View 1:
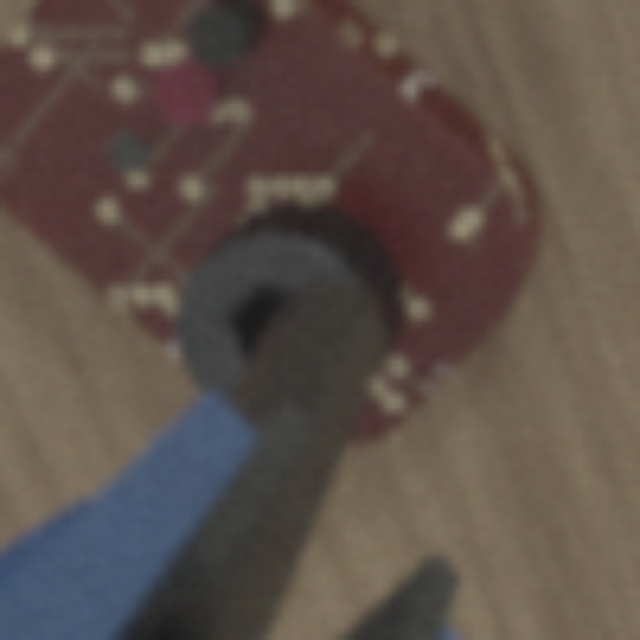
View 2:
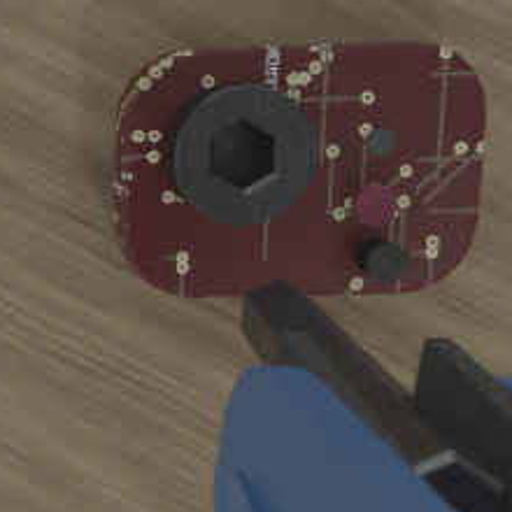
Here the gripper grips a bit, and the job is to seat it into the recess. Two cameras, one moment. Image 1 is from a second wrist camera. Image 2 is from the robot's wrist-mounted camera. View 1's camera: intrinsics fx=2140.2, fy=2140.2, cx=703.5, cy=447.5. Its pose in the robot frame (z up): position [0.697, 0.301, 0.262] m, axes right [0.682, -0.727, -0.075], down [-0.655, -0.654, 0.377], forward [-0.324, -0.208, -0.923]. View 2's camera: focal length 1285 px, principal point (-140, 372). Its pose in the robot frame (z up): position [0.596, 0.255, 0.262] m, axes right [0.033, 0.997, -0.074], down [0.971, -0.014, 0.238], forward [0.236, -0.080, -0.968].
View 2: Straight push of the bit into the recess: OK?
Not yet. Tilt the bit's back end 4 degrees right, pivoting on its tip. Turn it 4 degrees counterclockwise, as seen from its back end. Move the bit 1 mm right and 17 mm up in the image. Then guide it straight in.
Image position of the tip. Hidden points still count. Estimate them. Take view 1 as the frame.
(334, 325)
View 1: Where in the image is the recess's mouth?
(276, 337)
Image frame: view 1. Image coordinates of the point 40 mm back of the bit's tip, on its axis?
(219, 566)
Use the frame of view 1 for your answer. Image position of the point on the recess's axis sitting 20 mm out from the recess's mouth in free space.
(215, 414)
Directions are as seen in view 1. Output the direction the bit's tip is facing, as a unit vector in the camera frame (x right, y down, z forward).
[0.02, -0.43, 0.90]
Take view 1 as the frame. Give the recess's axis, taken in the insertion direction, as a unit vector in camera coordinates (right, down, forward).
[0.08, -0.38, 0.92]
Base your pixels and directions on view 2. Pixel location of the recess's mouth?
(245, 156)
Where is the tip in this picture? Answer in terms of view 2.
(274, 313)
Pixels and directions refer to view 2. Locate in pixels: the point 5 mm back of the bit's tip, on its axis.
(281, 321)
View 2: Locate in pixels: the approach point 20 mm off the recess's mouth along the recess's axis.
(280, 168)
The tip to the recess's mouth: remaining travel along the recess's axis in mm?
28 mm
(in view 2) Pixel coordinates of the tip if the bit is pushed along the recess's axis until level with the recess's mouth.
(228, 275)
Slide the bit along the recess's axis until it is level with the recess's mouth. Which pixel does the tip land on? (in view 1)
(406, 225)
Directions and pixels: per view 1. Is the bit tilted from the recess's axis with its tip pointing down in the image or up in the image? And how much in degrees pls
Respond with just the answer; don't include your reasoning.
Up, 3 degrees
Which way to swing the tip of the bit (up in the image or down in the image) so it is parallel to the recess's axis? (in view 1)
Down
